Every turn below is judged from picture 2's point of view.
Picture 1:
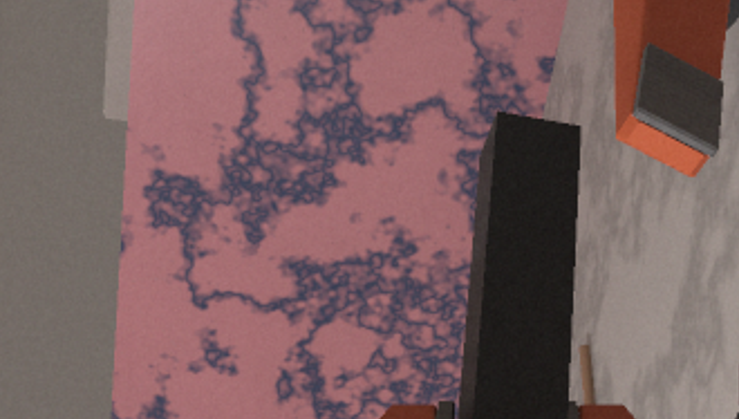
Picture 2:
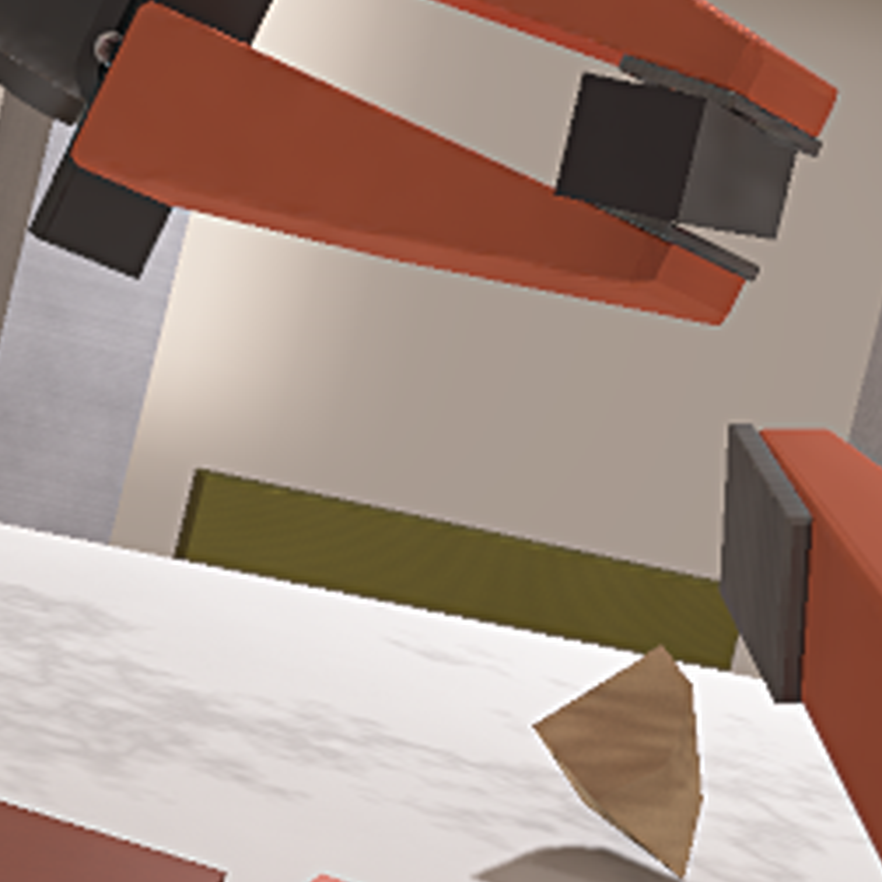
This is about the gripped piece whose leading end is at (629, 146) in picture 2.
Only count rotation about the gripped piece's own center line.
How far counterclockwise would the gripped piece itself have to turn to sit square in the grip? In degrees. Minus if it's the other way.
-12

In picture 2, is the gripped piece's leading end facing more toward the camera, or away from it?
toward

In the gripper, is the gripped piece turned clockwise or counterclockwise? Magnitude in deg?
12° counterclockwise
